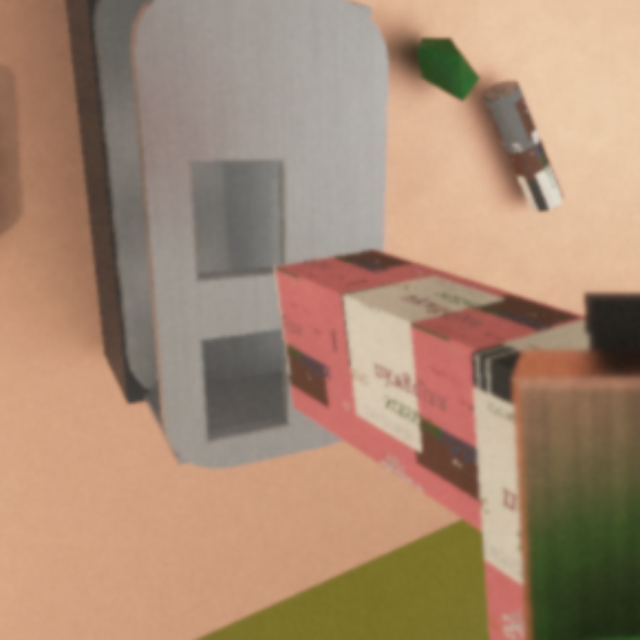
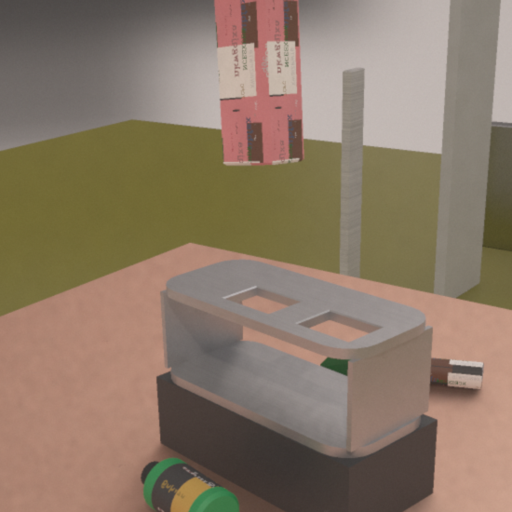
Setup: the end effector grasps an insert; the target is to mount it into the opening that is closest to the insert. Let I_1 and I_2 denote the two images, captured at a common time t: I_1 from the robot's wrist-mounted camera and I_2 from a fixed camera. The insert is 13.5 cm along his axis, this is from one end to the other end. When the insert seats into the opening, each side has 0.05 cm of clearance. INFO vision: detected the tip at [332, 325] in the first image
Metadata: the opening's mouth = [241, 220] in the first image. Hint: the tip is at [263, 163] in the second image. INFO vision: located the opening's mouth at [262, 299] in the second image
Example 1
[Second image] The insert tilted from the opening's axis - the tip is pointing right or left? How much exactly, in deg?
2° right
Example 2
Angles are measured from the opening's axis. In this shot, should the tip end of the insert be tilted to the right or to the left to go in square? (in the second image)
It should be tilted to the left.
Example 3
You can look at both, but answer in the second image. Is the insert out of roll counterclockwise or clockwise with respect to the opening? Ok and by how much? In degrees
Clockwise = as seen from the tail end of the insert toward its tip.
3° counterclockwise
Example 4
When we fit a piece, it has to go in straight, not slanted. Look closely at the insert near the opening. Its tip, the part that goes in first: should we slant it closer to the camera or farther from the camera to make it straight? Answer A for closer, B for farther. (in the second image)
B
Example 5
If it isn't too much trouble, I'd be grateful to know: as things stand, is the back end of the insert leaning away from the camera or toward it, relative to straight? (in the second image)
Away
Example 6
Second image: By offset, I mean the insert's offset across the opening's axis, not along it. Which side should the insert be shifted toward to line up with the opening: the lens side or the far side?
the far side
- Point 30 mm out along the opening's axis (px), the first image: [274, 251]
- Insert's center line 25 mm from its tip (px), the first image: [385, 351]
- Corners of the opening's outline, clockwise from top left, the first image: [191, 163], [283, 162], [285, 271], [199, 279]
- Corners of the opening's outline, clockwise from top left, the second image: [223, 297], [256, 286], [301, 300], [268, 313]
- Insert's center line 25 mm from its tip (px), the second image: [261, 113]
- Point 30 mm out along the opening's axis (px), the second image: [261, 246]
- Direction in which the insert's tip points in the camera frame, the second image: [0.06, 0.97, 0.23]
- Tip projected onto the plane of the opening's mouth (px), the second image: [265, 301]
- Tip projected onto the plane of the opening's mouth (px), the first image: [237, 233]
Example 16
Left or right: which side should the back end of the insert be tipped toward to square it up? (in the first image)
Left
